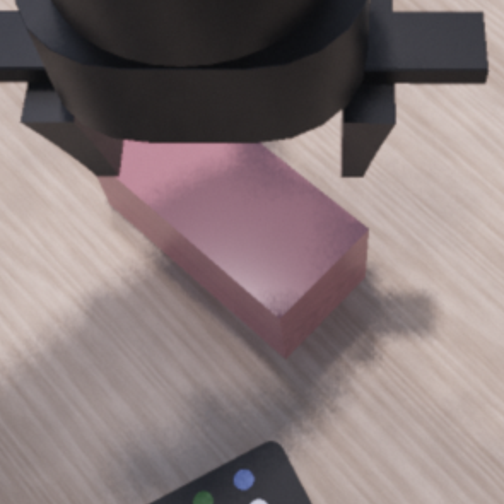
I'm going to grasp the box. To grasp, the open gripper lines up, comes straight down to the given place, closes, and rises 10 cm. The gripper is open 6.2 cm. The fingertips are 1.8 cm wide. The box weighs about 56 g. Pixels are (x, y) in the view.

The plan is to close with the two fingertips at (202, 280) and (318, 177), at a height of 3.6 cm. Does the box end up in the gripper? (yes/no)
yes
